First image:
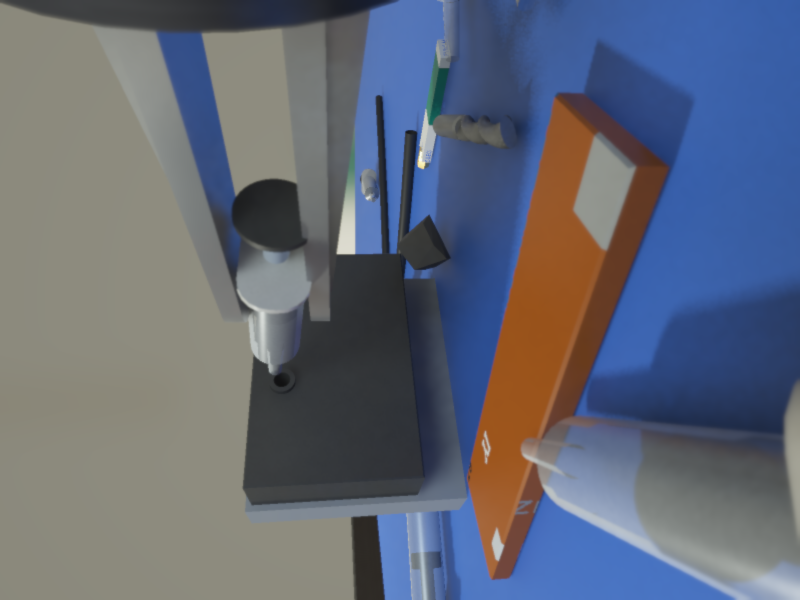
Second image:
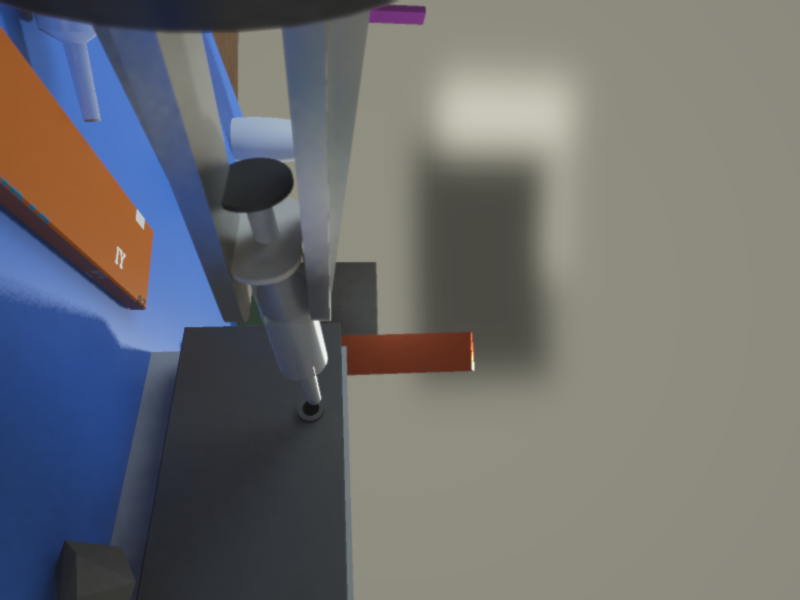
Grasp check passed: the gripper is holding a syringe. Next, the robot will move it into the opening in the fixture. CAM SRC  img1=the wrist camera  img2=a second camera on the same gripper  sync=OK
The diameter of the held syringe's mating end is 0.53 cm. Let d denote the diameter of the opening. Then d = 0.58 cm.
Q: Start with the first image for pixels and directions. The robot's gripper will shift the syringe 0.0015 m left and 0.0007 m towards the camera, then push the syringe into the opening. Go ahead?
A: No. That move goes the wrong way. Tilt the syringe's back end 5 degrees left and 7 degrees away from the camera, pivoting on its tip. Shift the syringe 0.0015 m right and 0.0007 m towards the camera. Then guide it straight in.
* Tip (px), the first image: [275, 369]
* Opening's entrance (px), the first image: [281, 379]
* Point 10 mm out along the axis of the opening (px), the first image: [279, 366]
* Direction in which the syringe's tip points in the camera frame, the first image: [-0.20, 0.48, 0.86]
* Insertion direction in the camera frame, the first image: [-0.09, 0.57, 0.82]
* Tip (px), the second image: [314, 399]
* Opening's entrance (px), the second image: [310, 408]
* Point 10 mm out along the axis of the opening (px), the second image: [309, 395]
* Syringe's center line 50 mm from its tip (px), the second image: [285, 298]
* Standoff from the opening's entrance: 0.0073 m
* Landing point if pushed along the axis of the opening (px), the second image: [315, 408]
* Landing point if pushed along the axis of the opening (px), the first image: [277, 378]
